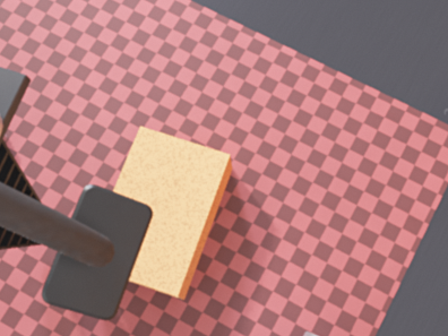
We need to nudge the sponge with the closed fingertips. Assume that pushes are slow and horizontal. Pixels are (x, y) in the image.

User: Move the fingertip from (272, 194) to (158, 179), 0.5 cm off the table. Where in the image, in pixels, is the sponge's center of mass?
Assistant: (162, 213)

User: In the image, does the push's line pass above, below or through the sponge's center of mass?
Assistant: Above it

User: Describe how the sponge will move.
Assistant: It slides, and turns counterclockwise by about 35° (seen from above).
